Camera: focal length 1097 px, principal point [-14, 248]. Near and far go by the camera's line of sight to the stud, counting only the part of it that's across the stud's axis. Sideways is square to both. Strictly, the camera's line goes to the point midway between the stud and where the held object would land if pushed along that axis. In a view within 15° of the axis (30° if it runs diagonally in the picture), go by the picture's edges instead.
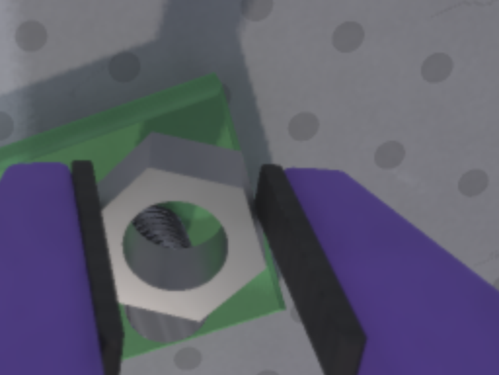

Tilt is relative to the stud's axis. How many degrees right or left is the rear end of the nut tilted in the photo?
11° left.

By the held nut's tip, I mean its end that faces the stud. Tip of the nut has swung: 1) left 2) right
2

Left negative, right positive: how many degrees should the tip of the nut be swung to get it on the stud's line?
-11°

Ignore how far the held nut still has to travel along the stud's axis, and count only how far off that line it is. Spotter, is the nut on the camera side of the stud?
Yes

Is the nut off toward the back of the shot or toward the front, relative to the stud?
Toward the front

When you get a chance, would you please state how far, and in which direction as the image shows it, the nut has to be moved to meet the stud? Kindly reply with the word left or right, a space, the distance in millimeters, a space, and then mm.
left 3.5 mm
